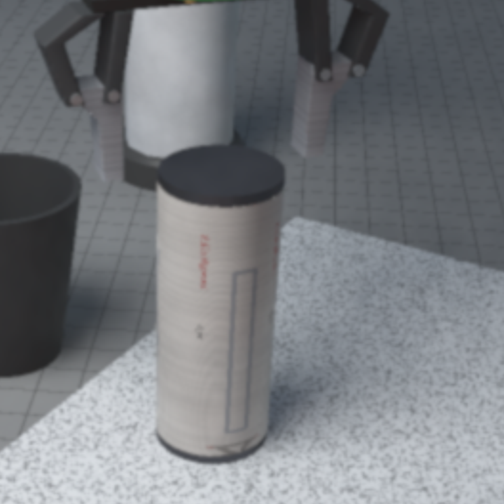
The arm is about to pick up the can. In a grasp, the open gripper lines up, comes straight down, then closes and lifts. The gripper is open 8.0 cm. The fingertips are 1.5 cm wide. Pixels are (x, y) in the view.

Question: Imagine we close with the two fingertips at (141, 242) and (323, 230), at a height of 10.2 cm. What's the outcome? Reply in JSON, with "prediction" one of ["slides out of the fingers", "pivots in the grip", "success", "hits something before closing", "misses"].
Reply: {"prediction": "success"}
